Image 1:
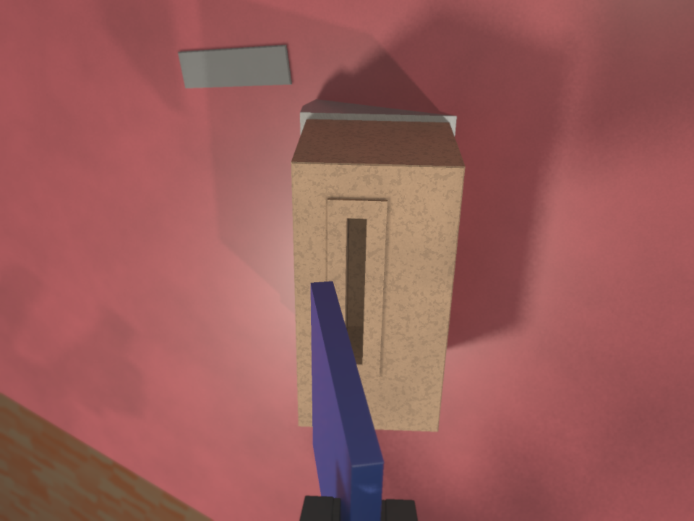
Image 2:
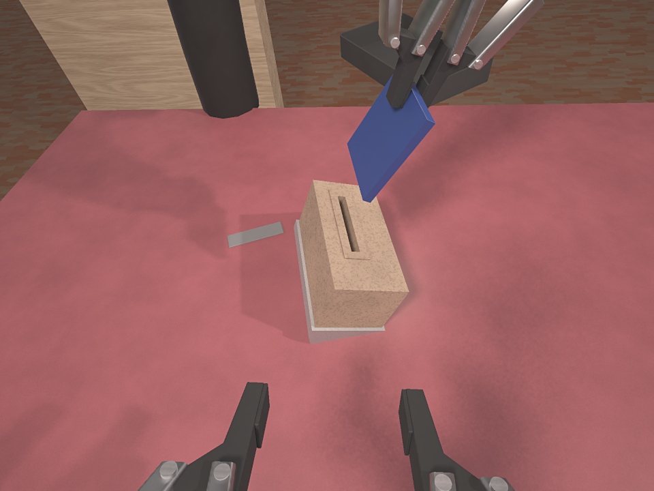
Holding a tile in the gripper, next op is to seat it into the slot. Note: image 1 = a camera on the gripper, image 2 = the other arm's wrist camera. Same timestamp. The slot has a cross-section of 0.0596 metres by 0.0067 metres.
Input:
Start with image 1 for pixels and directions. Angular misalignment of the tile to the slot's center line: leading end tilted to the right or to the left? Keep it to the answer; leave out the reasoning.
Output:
Left
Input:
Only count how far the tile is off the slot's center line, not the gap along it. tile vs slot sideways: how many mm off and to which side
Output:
8.4 mm, left
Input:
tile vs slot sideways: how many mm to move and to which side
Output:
8.4 mm, right
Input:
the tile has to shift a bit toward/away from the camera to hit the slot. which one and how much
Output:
away, 2.3 mm
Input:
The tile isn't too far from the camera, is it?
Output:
No, it isn't.
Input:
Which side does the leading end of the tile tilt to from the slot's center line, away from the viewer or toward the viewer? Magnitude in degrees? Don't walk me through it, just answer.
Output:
Toward, 1°
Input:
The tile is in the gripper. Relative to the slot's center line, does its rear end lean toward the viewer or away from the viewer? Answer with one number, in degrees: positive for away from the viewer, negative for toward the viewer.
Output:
1
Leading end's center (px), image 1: [321, 368]
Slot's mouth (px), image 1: [355, 295]
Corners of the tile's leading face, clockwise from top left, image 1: [310, 282], [332, 280], [331, 442], [312, 444]
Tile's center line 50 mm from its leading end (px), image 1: [351, 509]
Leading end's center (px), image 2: [357, 171]
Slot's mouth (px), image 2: [348, 222]
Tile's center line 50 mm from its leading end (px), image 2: [401, 112]
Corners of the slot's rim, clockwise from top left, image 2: [337, 195], [345, 196], [360, 251], [351, 251]
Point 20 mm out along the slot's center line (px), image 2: [356, 203]
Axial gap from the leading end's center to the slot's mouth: 46.5 mm
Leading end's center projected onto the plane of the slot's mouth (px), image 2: [337, 218]
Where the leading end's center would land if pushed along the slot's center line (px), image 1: [331, 288]
